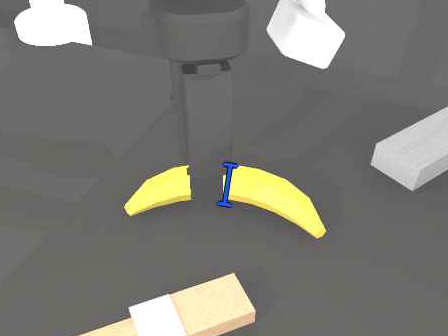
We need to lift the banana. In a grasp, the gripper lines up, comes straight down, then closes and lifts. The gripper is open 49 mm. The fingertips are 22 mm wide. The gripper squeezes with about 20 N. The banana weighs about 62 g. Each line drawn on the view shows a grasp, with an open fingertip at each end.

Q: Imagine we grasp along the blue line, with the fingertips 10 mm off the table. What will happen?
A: It's held firmly, and lifts cleanly.
